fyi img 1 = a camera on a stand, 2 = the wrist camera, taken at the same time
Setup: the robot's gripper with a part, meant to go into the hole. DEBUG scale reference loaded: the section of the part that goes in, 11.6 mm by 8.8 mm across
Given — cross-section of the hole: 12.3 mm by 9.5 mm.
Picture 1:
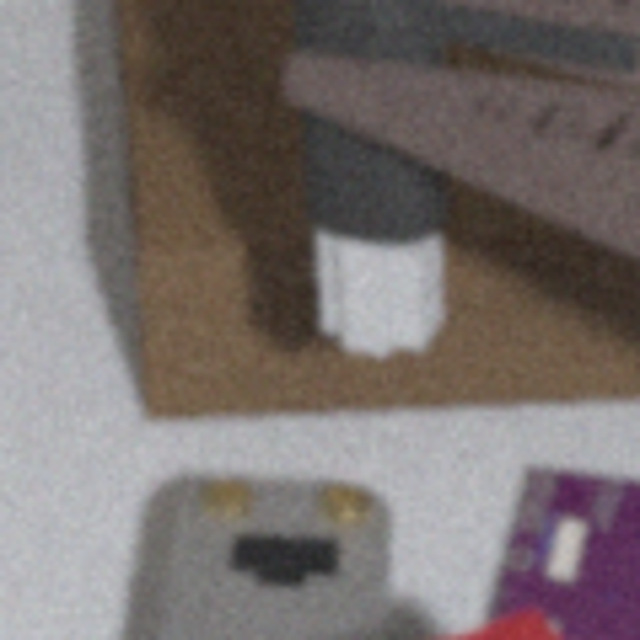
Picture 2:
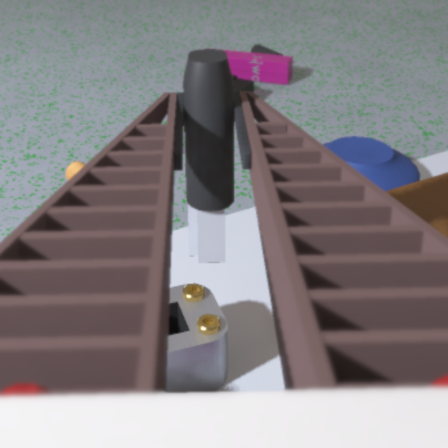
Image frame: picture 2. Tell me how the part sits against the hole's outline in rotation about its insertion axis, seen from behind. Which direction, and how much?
Clockwise, 17 degrees
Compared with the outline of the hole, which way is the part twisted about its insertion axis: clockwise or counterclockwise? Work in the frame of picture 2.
It's twisted clockwise.
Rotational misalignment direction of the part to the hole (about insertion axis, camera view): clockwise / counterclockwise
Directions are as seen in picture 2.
clockwise
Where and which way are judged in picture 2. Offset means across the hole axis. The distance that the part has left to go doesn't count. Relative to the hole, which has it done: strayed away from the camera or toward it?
toward
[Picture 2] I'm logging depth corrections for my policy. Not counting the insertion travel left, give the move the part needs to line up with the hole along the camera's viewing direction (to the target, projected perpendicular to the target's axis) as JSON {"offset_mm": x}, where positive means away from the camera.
{"offset_mm": 8.0}
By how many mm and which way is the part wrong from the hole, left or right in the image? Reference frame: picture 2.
10.9 mm right
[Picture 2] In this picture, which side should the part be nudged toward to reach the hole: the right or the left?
It should be nudged toward the left.
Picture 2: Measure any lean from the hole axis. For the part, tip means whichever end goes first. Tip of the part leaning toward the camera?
Yes
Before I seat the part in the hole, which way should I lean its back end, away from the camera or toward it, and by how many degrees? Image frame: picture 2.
Toward the camera, by 2 degrees.
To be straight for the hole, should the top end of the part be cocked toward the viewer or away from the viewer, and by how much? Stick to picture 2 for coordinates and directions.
Toward the viewer, 2°
